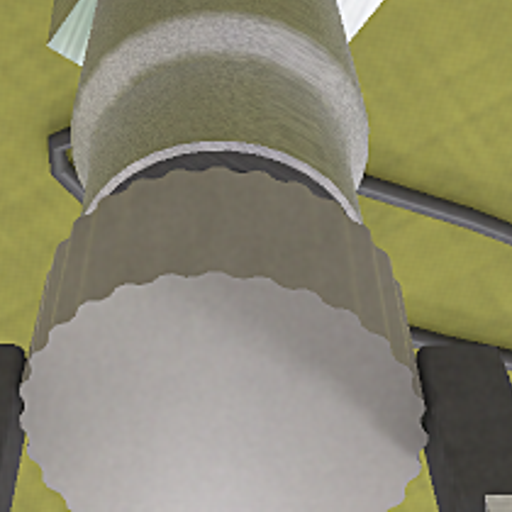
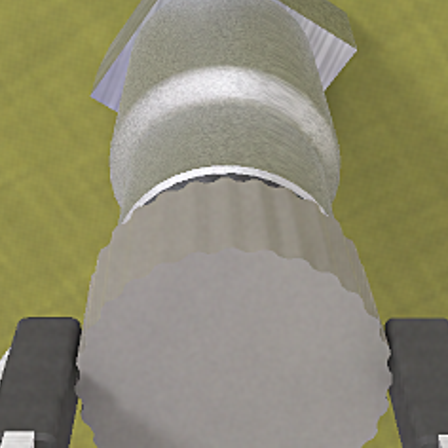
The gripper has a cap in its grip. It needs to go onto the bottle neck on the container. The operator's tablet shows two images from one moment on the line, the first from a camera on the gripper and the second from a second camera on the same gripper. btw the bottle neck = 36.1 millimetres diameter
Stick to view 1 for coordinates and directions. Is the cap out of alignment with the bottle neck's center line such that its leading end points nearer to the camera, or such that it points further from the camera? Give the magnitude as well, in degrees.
2° nearer

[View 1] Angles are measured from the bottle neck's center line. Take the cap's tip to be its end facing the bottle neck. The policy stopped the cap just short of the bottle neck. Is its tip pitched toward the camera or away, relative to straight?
Its tip is pitched toward the camera.

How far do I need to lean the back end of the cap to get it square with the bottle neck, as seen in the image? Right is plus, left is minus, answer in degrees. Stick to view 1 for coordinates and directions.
2°

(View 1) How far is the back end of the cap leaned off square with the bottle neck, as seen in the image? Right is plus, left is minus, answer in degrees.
-2°
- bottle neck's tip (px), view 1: x=221, y=270
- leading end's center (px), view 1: x=221, y=312
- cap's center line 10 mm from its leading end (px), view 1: x=220, y=395
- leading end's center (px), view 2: x=228, y=300
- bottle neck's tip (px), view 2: x=227, y=267
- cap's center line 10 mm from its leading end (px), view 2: x=232, y=359
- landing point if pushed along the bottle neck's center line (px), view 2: x=227, y=267
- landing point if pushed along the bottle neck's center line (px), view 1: x=221, y=270
